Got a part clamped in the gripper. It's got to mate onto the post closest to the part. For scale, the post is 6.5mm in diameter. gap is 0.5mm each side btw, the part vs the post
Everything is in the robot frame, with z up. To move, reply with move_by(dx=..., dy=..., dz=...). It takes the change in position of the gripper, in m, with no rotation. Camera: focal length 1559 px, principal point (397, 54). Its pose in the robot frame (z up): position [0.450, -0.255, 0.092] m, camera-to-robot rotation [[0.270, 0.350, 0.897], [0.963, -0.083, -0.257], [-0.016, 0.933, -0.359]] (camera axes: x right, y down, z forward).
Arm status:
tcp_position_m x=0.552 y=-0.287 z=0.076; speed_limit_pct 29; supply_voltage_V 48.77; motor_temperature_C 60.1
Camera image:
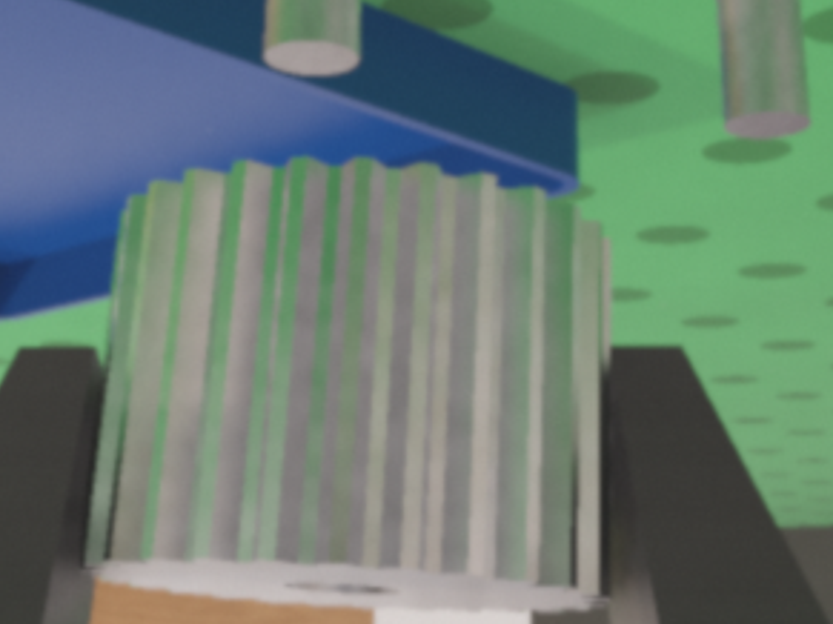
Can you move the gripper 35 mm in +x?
move_by(dx=0.035, dy=0.000, dz=0.000)
